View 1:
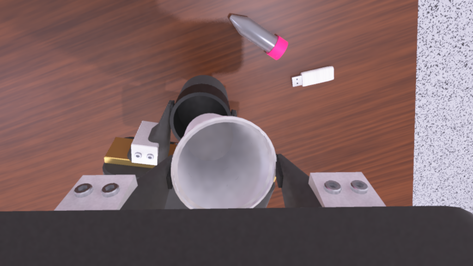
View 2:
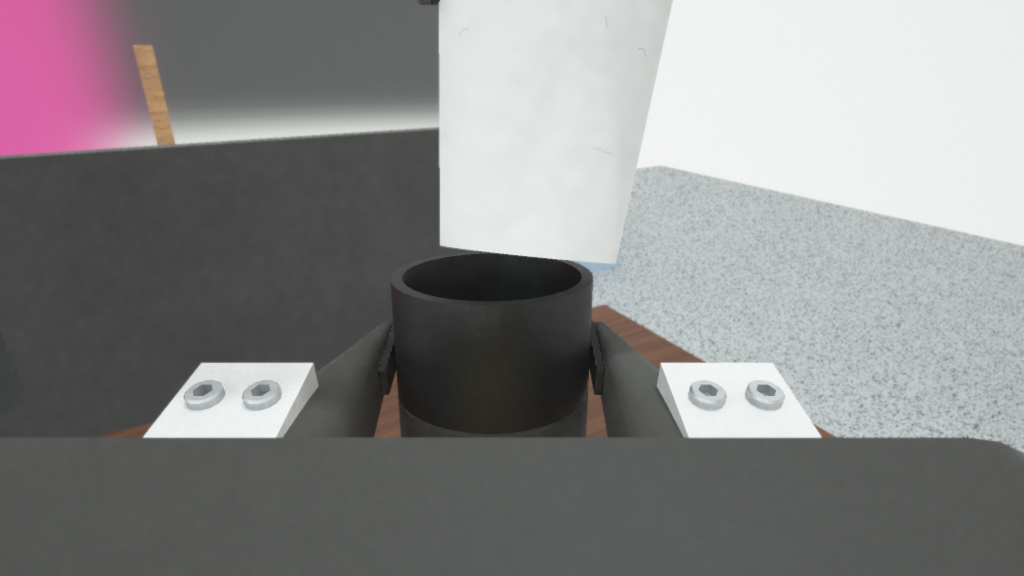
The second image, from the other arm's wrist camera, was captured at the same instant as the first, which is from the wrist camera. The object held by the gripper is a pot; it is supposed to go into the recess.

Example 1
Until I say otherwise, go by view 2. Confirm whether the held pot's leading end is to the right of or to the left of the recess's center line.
Right
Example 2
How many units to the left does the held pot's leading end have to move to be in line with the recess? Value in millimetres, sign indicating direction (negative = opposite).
6.5
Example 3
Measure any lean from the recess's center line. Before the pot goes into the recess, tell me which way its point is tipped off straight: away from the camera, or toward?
Toward
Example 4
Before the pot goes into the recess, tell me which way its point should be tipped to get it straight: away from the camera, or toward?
Away
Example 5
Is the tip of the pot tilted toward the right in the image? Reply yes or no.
no
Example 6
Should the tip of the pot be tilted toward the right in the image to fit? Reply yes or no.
yes
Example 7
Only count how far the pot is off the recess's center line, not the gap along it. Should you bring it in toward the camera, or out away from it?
Out away from it
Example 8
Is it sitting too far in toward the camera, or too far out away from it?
Too far in toward the camera
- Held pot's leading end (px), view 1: [209, 138]
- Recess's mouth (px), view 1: [201, 122]
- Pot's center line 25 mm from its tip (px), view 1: [215, 149]
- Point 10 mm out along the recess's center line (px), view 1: [200, 128]
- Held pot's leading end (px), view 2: [527, 253]
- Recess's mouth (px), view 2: [492, 273]
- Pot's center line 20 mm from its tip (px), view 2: [539, 139]
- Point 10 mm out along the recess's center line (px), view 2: [491, 222]
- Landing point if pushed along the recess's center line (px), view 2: [527, 284]
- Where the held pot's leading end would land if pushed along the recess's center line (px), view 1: [210, 134]
